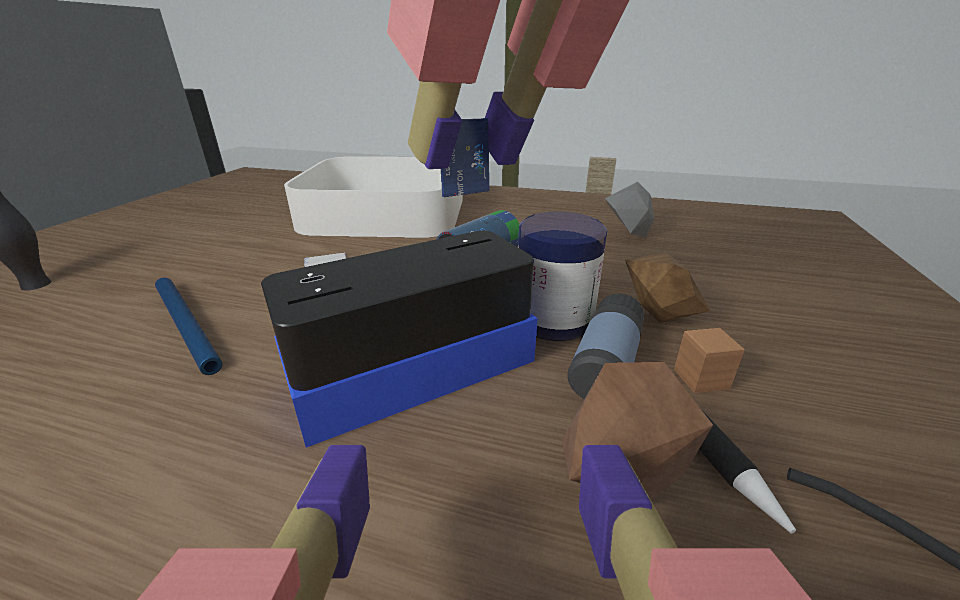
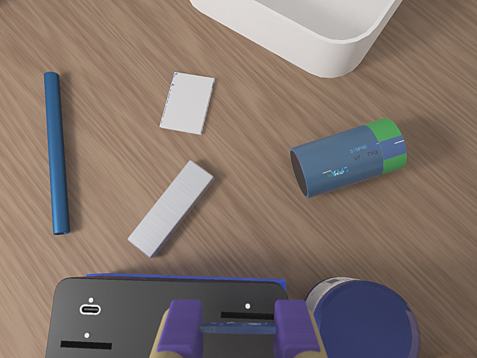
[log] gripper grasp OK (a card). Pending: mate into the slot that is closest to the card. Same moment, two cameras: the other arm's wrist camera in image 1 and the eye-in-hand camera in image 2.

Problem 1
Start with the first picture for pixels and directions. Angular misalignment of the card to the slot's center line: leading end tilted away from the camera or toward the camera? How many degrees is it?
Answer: toward, 6°
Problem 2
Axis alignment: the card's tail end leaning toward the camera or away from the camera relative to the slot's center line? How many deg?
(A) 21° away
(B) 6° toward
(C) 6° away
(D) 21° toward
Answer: C
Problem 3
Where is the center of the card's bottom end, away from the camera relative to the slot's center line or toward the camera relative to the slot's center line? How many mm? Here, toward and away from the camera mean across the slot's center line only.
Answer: toward, 0.7 mm
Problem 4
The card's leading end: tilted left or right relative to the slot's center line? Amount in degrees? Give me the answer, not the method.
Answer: right, 1°
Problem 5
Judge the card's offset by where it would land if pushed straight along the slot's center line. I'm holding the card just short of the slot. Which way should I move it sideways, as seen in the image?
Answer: Right.
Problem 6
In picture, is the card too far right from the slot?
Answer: No
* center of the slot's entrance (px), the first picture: (469, 244)
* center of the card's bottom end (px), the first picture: (466, 193)
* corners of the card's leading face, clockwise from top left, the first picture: (442, 196), (487, 190), (489, 191), (444, 197)
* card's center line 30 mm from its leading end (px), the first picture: (463, 124)
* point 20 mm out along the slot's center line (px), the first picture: (469, 204)
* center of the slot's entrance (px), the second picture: (247, 315)
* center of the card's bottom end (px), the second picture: (241, 325)
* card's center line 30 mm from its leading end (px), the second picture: (237, 329)
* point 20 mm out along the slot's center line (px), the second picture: (245, 322)
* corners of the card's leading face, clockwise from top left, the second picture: (210, 321), (271, 322), (271, 328), (210, 327)
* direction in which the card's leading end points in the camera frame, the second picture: [0.04, 0.34, 0.94]
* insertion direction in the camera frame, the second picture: [0.07, 0.23, 0.97]
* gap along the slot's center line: 25.3 mm
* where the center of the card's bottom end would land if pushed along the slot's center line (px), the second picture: (244, 316)
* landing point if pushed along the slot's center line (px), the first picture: (467, 244)
